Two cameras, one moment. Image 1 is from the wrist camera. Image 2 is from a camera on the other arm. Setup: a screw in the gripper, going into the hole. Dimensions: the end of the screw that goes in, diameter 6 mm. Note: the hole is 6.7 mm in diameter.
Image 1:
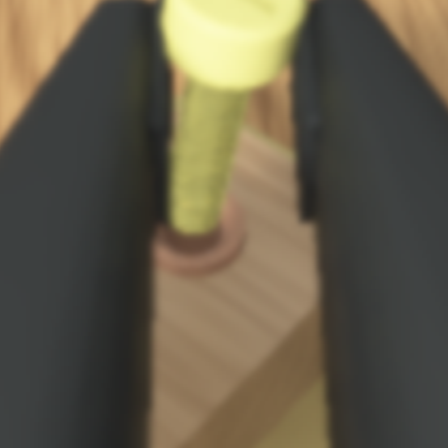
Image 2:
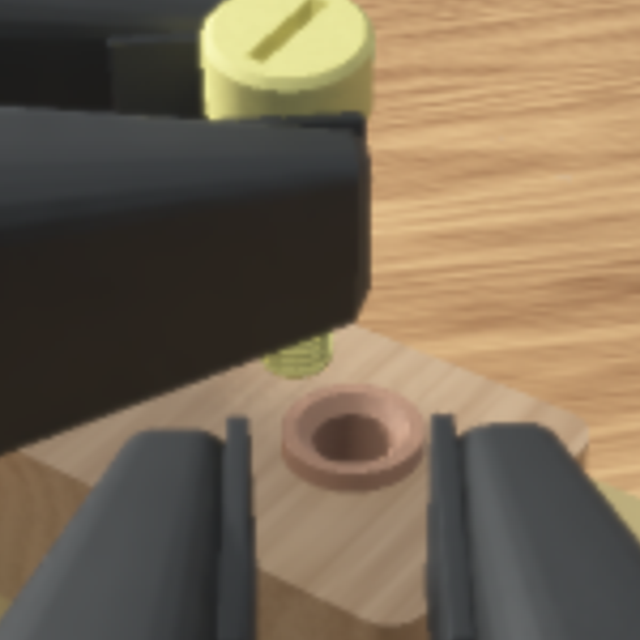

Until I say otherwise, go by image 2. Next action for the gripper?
Swing the screw's upper end 9° further from the camera, pivoting on its lower end. Shift the screw 4 mm to the right and 1 mm further from the camera. Then push it straight in.
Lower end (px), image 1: [192, 211]
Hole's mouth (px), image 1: [192, 223]
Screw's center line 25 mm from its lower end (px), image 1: [229, 33]
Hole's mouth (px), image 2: [352, 427]
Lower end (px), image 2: [295, 354]
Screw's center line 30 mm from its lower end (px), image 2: [288, 32]
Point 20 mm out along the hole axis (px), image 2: [353, 215]
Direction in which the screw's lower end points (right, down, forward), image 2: [0.01, 0.62, 0.79]
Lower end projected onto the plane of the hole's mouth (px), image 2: [297, 432]
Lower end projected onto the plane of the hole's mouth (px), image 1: [194, 256]
